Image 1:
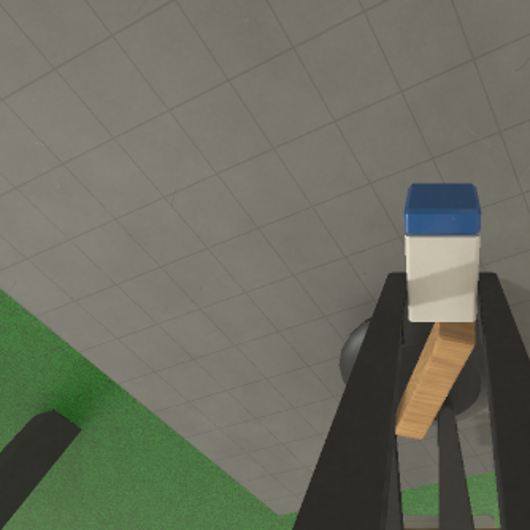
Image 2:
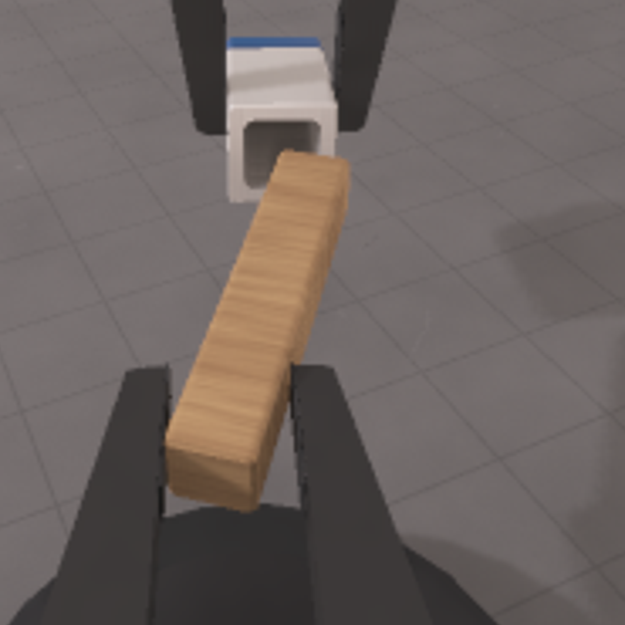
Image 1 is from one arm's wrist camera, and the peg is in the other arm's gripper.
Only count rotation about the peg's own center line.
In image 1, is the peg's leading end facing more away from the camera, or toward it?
toward
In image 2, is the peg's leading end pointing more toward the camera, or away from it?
away
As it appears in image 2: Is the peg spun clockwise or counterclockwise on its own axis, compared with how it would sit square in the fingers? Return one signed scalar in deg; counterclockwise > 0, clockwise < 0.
1.5
